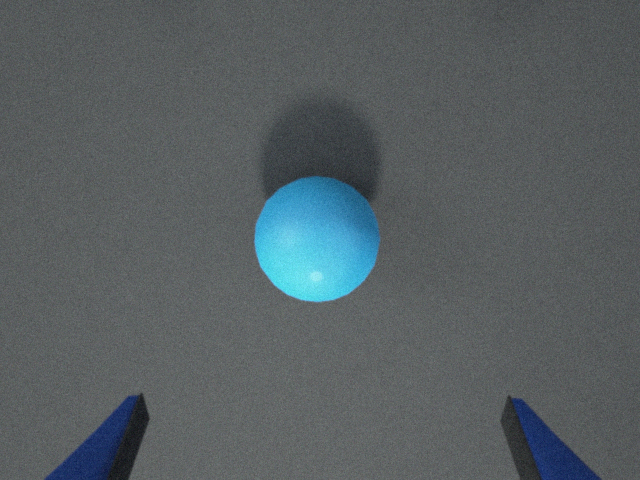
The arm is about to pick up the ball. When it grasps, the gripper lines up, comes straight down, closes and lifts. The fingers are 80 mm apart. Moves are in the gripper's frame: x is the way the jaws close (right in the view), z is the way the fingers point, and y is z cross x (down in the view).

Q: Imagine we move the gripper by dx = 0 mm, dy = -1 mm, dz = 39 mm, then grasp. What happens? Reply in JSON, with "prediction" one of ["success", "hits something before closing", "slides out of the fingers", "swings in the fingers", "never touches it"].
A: {"prediction": "never touches it"}

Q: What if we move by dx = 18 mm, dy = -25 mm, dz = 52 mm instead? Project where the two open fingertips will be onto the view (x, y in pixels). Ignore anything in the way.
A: (246, 196) and (529, 197)

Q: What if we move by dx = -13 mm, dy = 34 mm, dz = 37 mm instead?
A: (160, 381) and (409, 383)

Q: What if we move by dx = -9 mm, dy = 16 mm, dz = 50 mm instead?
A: (173, 313) and (419, 315)

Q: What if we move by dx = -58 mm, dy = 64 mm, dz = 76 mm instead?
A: (92, 357) and (282, 358)

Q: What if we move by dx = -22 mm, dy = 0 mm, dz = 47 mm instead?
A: (120, 279) and (385, 280)
